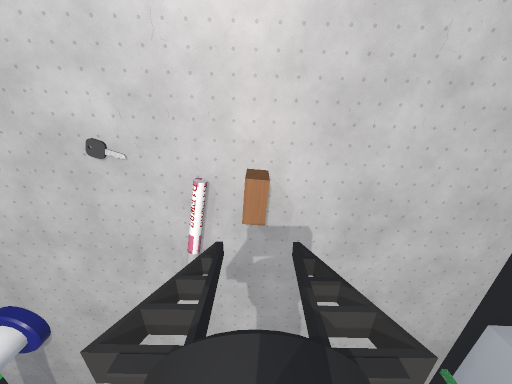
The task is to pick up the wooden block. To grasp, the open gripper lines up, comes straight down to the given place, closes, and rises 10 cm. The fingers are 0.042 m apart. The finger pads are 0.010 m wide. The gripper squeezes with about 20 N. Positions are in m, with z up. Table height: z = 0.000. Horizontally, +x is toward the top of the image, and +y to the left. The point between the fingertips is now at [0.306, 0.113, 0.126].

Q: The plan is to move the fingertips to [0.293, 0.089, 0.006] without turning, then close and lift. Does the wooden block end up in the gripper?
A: No.

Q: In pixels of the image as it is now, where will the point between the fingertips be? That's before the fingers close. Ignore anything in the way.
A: [278, 193]

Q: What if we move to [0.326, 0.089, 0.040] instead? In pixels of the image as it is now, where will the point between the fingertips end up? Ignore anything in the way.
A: [282, 175]

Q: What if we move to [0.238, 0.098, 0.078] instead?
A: [272, 275]

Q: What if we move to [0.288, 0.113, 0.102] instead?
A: [258, 248]

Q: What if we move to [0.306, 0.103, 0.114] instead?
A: [273, 237]
